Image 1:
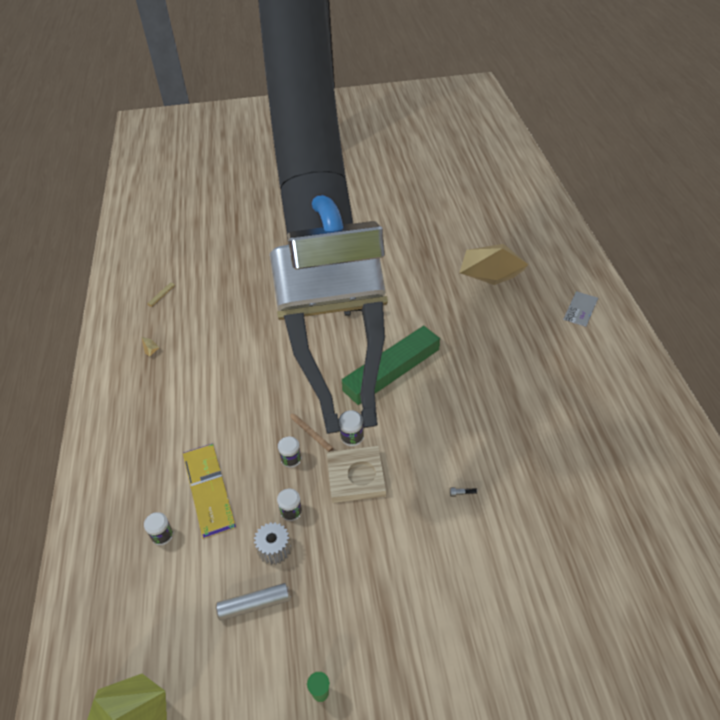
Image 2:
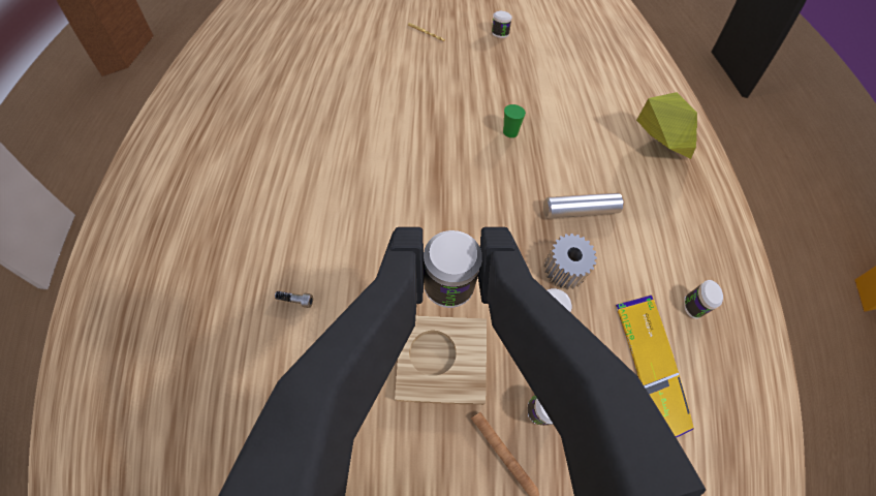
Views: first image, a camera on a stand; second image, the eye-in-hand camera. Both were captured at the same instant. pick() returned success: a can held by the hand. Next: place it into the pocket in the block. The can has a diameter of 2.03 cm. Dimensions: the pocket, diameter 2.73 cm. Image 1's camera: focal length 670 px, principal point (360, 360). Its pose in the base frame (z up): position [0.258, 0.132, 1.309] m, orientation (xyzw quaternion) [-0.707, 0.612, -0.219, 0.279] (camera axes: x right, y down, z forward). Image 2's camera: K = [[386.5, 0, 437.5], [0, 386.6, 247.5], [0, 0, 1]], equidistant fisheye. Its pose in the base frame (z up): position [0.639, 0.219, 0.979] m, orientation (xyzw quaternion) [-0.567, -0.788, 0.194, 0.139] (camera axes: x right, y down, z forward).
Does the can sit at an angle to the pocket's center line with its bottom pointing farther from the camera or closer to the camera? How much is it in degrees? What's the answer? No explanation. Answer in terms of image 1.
farther, 3°
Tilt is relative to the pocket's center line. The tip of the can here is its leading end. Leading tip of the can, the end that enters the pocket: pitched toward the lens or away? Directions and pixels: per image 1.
Away
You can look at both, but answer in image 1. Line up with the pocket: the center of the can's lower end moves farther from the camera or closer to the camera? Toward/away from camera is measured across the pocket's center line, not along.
farther
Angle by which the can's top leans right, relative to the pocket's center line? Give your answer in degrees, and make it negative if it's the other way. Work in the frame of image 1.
-2
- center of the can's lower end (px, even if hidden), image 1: (352, 437)
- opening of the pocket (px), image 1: (361, 473)
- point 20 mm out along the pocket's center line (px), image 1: (360, 461)
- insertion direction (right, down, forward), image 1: [0.03, 0.66, 0.75]
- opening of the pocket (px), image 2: (432, 352)
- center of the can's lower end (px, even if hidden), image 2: (448, 286)
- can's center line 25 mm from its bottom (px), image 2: (453, 255)
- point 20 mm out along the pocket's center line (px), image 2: (432, 344)
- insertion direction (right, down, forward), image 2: [0.00, 0.46, 0.89]
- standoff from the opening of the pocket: 77 mm
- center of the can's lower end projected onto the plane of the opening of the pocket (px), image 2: (445, 335)
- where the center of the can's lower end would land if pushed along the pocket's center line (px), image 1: (355, 484)
